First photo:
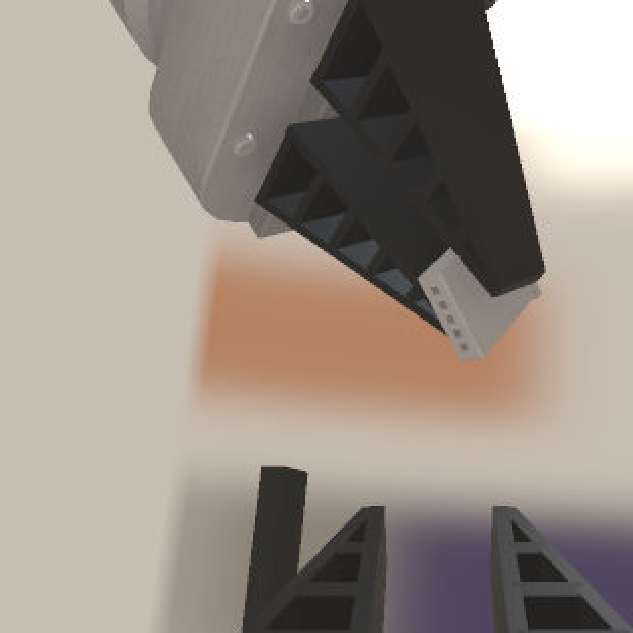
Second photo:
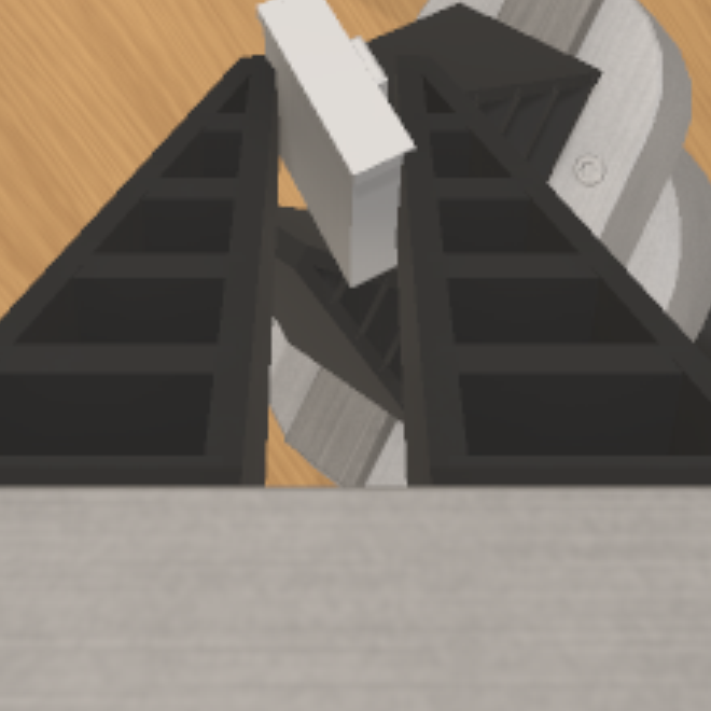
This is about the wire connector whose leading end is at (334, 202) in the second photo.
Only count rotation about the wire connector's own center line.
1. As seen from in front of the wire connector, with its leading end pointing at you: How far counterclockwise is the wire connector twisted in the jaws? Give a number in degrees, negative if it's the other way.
-27
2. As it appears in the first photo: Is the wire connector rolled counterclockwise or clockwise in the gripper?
Clockwise
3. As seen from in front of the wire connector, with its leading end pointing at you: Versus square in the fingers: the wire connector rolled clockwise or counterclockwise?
Clockwise
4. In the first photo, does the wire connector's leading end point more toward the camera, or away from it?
Toward
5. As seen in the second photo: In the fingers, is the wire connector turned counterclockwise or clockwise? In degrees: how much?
Counterclockwise, 27°
